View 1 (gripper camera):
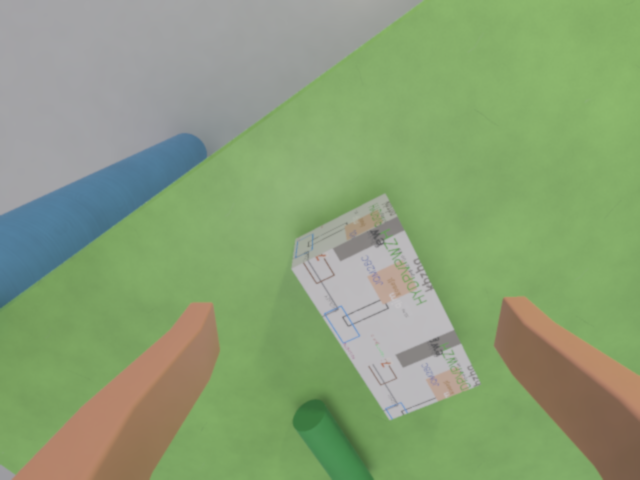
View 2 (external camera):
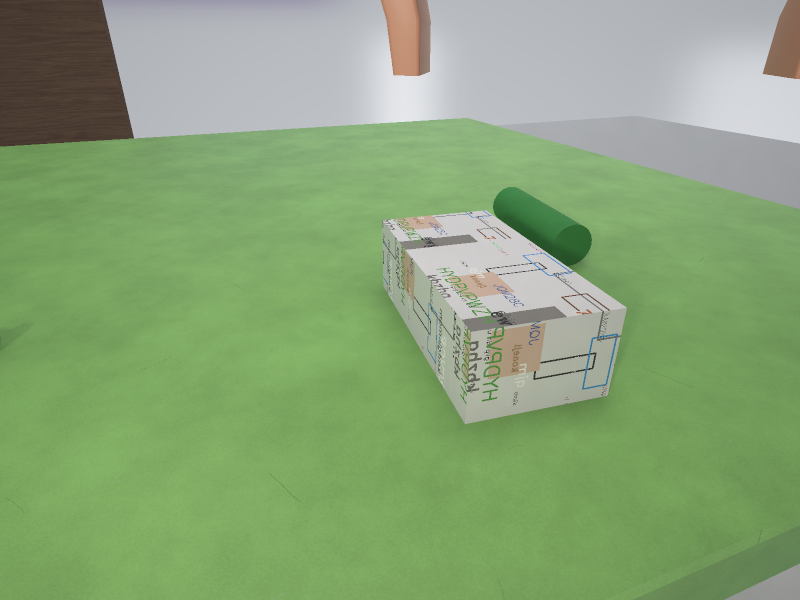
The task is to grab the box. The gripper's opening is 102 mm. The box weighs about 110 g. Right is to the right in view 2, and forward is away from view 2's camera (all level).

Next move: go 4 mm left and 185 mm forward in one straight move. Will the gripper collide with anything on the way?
No.
